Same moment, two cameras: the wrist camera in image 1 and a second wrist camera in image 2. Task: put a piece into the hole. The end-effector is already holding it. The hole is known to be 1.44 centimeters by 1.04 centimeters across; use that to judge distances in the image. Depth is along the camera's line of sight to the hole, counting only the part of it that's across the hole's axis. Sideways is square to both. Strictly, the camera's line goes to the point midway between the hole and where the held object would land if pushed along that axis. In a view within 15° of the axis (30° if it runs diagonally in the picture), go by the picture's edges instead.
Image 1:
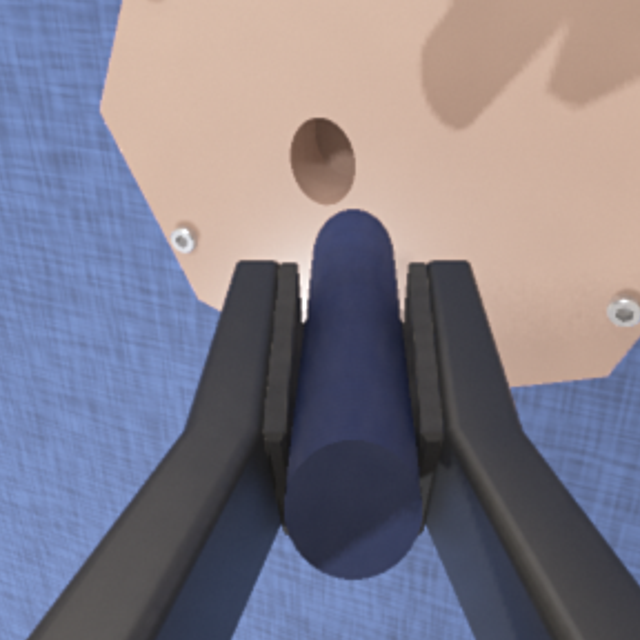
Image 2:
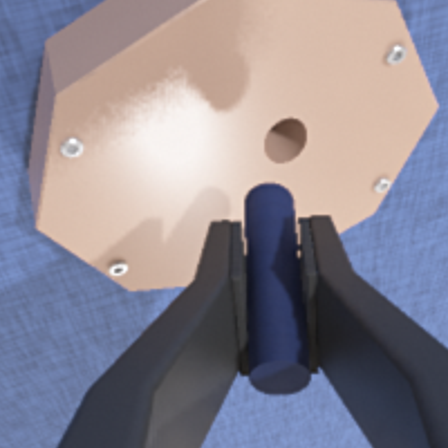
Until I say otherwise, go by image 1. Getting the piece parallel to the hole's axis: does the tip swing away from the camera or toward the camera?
toward

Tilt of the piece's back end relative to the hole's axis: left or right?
right
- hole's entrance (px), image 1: (322, 162)
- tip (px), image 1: (353, 259)
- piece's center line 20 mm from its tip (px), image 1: (353, 371)
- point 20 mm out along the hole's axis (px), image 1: (267, 227)
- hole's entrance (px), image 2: (285, 141)
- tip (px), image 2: (269, 204)
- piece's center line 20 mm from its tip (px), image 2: (274, 295)
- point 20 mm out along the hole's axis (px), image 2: (321, 207)
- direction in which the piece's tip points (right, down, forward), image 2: [0.00, -0.72, 0.69]
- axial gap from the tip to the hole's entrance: 18 mm
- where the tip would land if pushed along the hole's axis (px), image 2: (240, 142)
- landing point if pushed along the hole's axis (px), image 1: (389, 194)
